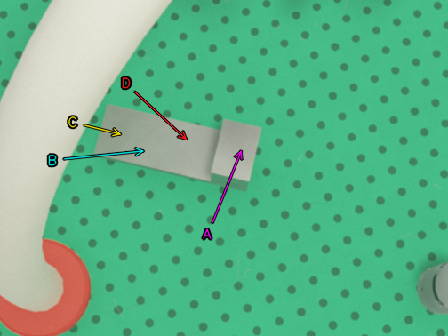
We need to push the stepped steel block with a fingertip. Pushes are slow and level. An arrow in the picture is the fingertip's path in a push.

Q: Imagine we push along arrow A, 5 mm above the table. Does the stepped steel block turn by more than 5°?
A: Yes
